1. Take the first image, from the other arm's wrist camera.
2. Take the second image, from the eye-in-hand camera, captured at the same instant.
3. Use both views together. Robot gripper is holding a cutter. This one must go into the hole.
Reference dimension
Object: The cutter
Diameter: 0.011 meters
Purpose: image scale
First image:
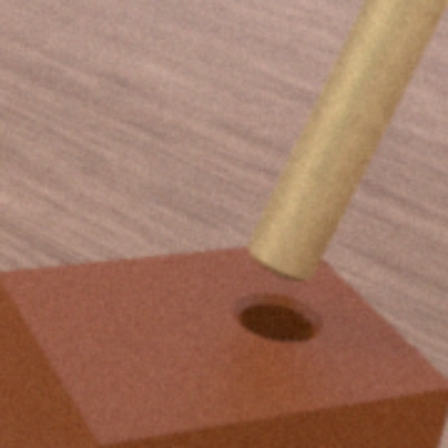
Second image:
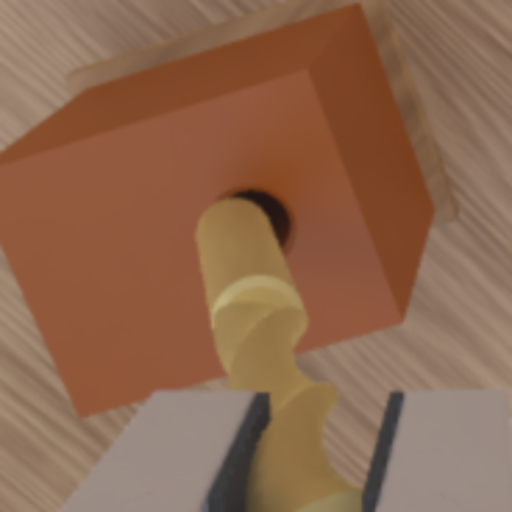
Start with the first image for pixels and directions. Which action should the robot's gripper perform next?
Swing the cutter's back end 14 deg to the left and 11 deg toward the viewer, pivoting on its leading end. Shift the cutter 2 mm to the right and 1 mm toward the viewer. Then guide it straight in.
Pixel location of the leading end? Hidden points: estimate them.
[277, 266]
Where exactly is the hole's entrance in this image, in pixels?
[277, 317]
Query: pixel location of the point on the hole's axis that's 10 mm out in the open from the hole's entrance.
[289, 261]
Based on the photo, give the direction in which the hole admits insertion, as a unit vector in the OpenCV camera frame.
[-0.12, 0.90, 0.42]
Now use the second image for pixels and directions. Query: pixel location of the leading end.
[233, 232]
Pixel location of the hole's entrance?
[252, 227]
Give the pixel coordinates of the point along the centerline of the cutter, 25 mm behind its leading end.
[244, 272]
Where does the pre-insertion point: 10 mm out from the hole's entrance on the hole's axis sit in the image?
[238, 249]
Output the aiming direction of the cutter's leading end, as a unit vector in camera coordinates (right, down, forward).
[-0.28, -0.18, 0.94]
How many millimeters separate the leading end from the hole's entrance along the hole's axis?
8 mm
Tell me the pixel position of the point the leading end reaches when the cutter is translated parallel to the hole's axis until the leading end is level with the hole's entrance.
[244, 215]
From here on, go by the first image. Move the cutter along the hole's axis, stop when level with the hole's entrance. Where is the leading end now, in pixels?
[268, 310]
